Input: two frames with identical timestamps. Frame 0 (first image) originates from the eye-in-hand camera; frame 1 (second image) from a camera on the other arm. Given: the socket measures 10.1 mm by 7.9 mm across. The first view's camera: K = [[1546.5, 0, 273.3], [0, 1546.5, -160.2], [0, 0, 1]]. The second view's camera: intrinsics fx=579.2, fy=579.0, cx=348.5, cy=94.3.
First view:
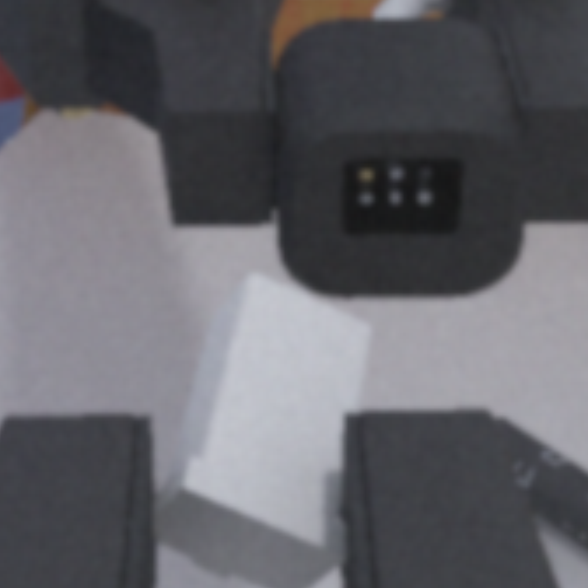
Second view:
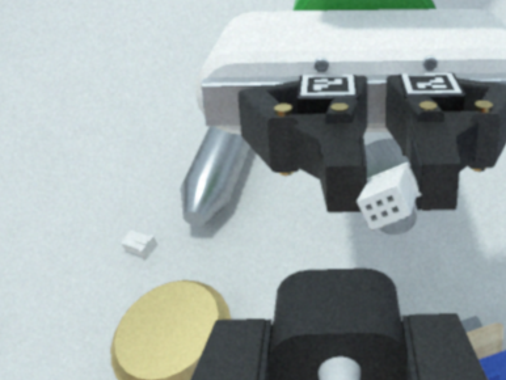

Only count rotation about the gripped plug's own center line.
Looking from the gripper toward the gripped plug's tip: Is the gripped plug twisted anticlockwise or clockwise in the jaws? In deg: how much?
24° clockwise
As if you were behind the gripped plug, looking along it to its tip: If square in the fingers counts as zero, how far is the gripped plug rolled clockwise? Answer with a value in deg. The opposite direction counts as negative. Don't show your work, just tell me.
+24
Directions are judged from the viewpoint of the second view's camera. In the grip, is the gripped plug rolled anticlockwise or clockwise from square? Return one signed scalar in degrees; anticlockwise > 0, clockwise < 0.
+24
